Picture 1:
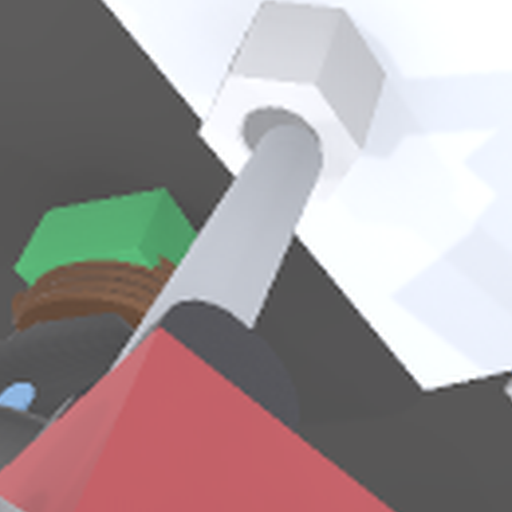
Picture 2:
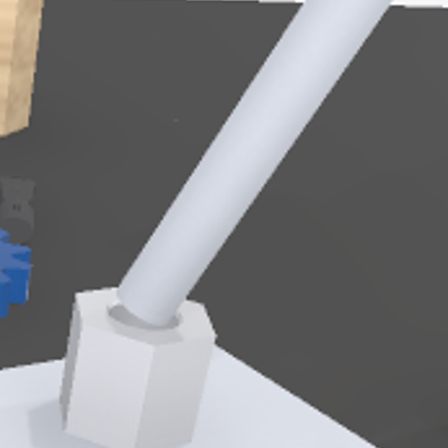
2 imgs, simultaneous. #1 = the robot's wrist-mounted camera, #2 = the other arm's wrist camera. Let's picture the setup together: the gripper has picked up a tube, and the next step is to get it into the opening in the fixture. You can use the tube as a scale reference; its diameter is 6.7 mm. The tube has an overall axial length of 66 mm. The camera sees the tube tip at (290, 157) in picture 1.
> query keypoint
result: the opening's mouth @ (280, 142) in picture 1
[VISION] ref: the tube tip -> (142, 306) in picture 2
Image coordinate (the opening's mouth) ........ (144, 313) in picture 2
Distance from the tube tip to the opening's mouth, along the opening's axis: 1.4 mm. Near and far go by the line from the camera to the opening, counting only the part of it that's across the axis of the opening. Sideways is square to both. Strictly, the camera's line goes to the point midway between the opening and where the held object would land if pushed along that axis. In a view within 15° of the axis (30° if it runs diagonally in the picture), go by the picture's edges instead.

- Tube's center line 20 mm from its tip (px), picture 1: (251, 229)
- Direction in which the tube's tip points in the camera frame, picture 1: [0.03, -0.54, 0.84]
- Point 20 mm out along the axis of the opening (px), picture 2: (179, 130)
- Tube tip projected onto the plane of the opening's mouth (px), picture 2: (140, 318)
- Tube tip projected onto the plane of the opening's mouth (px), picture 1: (293, 149)
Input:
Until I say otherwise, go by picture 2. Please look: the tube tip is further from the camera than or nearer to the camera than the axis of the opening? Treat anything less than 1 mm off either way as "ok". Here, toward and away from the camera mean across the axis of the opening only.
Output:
Nearer
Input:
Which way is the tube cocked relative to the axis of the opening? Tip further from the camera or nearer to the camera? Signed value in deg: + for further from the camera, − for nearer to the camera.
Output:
1
